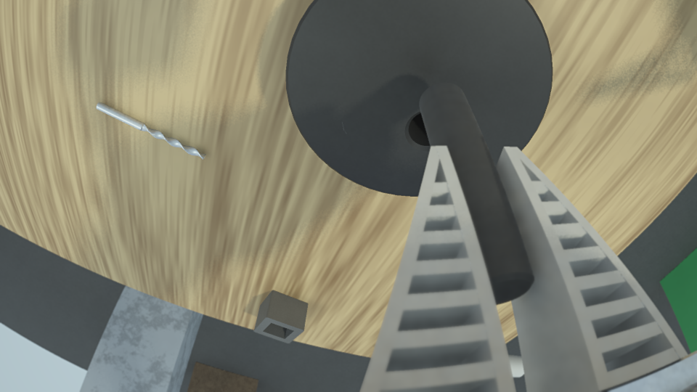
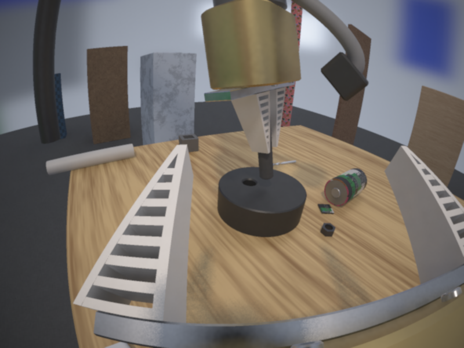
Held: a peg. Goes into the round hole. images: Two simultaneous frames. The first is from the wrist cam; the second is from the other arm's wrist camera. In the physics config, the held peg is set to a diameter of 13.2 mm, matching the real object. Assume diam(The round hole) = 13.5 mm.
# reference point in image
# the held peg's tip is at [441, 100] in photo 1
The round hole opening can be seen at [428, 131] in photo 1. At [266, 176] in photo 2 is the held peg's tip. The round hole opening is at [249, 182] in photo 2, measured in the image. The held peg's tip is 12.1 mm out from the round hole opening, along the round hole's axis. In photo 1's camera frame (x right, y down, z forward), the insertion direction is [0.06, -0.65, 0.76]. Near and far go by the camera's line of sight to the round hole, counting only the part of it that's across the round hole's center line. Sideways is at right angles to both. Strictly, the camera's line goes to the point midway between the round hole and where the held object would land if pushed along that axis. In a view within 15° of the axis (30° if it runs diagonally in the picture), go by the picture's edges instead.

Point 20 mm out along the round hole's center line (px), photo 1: [437, 166]
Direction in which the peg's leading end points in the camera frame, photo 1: [-0.03, -0.77, 0.63]
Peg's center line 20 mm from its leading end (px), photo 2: [265, 156]
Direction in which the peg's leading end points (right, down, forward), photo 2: [0.12, 0.90, 0.43]
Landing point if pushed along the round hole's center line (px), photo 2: [264, 187]
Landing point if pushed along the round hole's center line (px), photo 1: [435, 83]
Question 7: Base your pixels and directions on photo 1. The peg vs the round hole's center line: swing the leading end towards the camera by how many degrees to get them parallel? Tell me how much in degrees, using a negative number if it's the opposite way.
-11
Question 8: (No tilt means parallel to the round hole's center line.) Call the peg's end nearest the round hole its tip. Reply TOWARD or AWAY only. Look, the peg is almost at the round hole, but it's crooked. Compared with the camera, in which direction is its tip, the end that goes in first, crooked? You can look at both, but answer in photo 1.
TOWARD
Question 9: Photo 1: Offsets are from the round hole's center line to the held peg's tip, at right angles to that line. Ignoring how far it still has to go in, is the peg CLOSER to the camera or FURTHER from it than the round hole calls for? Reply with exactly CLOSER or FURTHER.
CLOSER
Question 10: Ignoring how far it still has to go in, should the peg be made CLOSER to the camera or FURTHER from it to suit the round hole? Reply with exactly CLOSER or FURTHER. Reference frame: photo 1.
FURTHER
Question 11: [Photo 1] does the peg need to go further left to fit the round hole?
yes
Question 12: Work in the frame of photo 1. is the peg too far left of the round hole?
no
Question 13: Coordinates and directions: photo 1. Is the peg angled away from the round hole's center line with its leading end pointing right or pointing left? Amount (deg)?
Left, 1°
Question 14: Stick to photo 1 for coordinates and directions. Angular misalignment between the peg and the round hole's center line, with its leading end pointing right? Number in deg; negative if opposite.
-1
